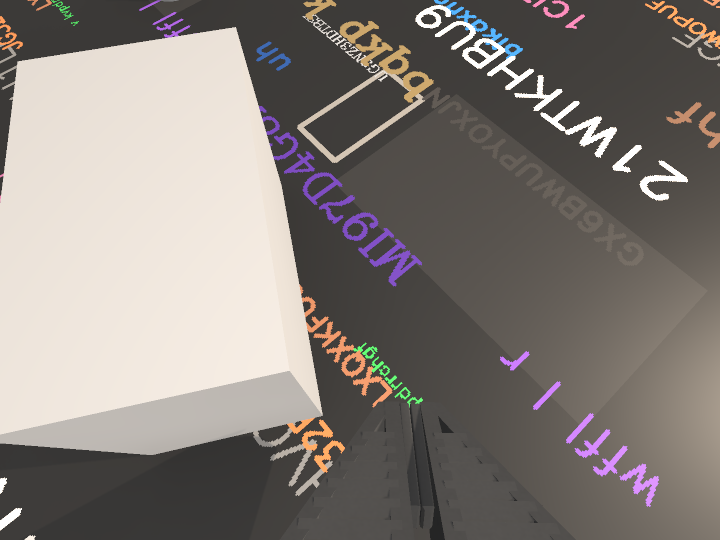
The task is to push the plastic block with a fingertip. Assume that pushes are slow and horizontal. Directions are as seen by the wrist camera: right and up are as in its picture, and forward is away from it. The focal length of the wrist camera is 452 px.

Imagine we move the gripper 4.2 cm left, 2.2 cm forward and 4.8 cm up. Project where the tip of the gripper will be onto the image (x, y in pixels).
(248, 211)

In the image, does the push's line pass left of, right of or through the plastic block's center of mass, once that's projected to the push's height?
Right of it

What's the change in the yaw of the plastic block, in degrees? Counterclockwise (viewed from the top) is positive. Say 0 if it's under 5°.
7

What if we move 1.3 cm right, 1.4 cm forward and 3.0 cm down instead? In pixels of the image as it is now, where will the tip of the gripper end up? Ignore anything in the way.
(451, 509)
